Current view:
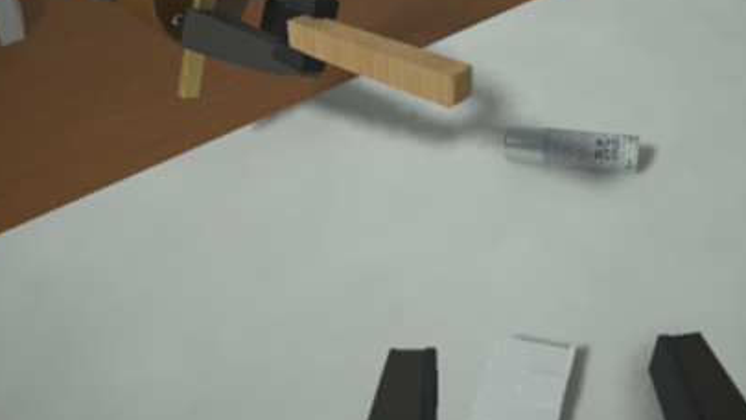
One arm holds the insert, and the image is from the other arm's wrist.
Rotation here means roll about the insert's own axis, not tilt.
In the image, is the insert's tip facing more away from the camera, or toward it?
toward
